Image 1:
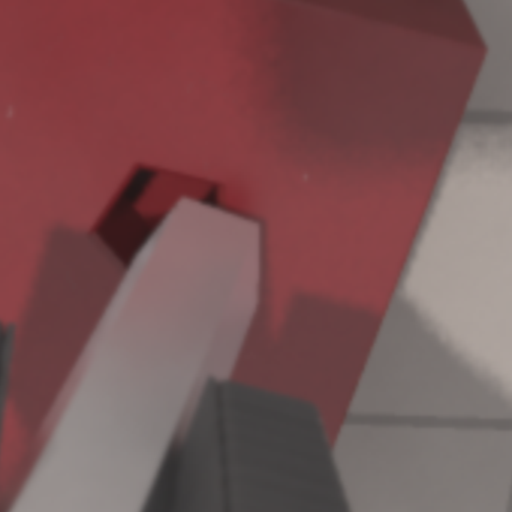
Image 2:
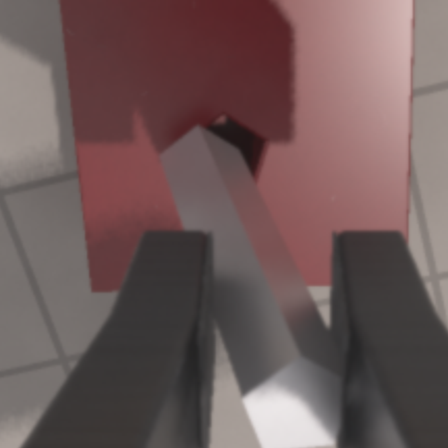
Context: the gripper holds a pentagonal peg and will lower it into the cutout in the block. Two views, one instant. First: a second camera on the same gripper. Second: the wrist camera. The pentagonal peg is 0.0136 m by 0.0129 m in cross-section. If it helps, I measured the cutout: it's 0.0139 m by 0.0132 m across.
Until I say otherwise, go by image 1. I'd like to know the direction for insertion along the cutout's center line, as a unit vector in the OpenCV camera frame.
[0.06, -0.57, 0.82]

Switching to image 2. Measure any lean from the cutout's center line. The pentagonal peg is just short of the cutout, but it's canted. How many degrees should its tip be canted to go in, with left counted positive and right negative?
-12°

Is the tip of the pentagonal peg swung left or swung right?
It's swung left.

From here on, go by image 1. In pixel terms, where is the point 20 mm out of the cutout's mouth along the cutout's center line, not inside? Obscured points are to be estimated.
(164, 314)

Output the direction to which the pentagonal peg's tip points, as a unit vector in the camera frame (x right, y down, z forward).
[0.25, -0.51, 0.82]

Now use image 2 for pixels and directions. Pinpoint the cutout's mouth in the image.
(225, 156)

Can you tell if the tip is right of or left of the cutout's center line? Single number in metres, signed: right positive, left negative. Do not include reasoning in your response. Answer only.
-0.0044

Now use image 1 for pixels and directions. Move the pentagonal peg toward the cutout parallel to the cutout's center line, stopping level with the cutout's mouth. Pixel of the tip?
(202, 243)

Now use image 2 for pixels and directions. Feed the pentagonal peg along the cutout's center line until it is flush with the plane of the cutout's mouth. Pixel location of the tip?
(200, 154)

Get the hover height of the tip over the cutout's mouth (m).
0.0045

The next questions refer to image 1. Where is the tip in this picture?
(203, 261)

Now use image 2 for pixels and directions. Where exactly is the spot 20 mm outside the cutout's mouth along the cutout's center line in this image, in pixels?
(222, 204)

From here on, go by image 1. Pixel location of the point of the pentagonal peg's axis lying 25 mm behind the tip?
(158, 356)

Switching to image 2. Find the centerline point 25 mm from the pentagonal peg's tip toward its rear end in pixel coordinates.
(225, 227)

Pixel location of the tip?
(199, 164)

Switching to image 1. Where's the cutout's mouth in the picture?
(163, 230)
